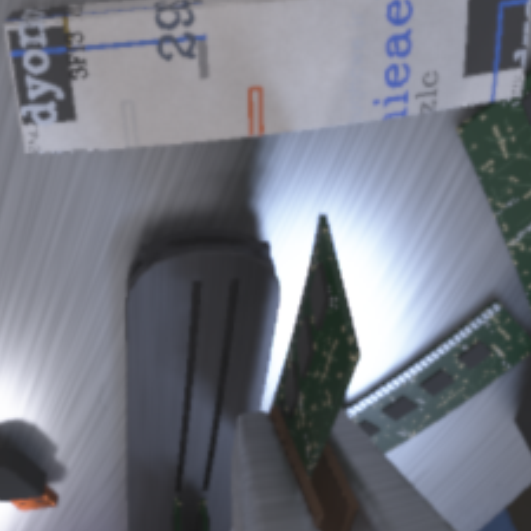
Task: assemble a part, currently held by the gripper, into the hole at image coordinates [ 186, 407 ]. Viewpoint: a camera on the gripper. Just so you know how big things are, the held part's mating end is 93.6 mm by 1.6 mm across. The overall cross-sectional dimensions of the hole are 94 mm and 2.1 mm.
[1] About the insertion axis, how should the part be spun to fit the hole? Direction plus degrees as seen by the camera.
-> CCW 2°
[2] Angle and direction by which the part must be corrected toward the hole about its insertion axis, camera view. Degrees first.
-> 2° counterclockwise
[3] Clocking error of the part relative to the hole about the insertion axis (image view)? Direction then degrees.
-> CW 2 deg
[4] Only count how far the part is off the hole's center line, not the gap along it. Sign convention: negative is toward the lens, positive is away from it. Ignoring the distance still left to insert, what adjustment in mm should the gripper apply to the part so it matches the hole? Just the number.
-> 20.9
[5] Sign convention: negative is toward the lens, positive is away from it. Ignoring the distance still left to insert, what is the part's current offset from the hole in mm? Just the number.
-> -20.9
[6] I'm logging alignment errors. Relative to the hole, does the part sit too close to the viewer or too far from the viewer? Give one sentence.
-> It sits too close to the viewer.
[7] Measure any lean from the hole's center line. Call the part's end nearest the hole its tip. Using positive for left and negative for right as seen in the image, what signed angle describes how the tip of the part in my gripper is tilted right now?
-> -6°
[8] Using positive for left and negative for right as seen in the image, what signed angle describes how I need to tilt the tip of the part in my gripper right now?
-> 6°
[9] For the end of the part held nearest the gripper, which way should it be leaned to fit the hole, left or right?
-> right
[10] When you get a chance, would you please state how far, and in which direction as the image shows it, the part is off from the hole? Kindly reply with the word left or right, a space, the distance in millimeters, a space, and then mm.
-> right 25.0 mm
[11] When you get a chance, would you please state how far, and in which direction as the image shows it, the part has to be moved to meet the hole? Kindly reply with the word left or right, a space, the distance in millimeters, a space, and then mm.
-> left 25.0 mm
